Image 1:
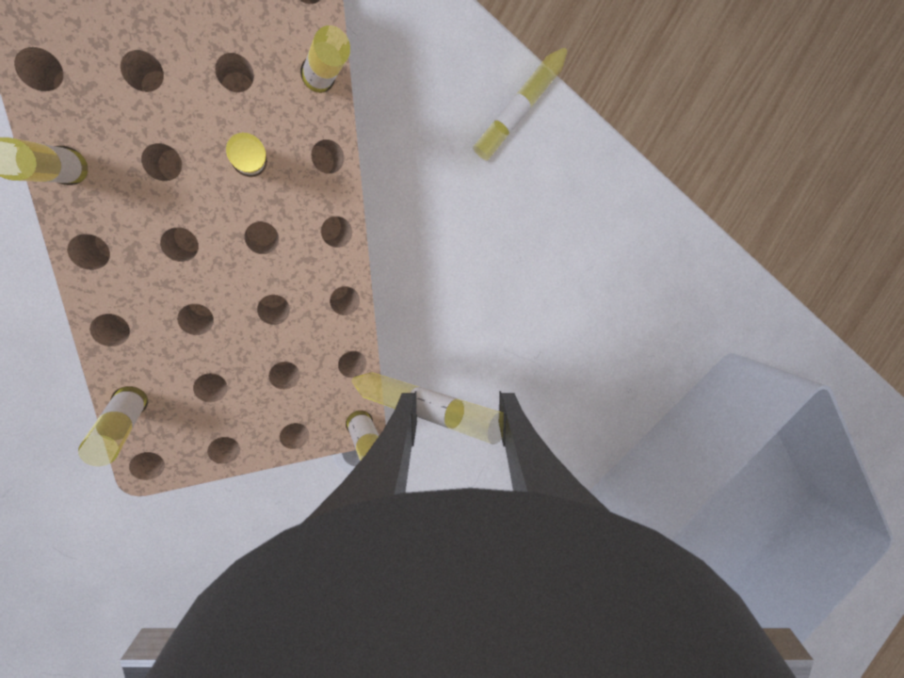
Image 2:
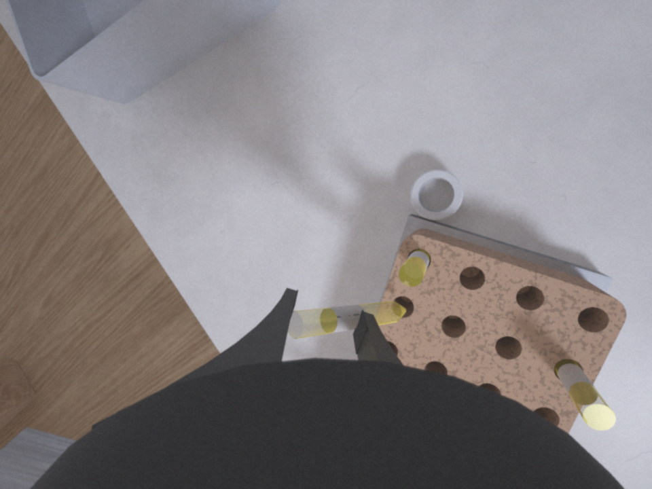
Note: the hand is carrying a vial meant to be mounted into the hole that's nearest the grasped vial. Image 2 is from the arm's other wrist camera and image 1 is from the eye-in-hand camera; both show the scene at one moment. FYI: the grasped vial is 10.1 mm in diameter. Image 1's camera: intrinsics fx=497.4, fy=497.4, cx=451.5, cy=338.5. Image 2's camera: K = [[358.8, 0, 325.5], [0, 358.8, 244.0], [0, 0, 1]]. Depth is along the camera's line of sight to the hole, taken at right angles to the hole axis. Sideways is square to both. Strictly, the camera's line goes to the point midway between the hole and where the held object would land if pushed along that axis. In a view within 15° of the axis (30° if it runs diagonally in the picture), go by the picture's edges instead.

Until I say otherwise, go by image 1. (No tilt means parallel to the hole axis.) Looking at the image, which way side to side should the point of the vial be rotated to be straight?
Right

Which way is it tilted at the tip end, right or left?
left

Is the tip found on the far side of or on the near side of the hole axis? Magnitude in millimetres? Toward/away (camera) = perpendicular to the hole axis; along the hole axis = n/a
Far side, 2 mm

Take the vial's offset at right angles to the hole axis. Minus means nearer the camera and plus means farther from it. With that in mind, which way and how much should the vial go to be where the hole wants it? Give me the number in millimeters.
-2 mm

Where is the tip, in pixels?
x=354, y=380

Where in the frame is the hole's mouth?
x=352, y=364

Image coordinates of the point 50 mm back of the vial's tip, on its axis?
x=451, y=412

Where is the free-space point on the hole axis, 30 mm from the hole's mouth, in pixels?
x=366, y=391

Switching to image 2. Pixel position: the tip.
x=404, y=310

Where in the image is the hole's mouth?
x=402, y=307

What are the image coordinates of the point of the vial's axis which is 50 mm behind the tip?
x=330, y=320

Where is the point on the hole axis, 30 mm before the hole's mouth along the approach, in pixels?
x=393, y=326

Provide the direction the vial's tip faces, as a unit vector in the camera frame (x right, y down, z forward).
[0.73, 0.05, 0.68]

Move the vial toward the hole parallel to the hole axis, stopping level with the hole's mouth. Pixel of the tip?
x=406, y=303

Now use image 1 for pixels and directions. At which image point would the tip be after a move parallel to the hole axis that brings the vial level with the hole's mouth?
x=349, y=370

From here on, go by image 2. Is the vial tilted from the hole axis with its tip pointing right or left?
Right

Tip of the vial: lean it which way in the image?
Left

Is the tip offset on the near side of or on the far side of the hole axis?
Near side

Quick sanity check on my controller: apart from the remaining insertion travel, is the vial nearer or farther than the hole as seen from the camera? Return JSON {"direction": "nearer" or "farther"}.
{"direction": "nearer"}
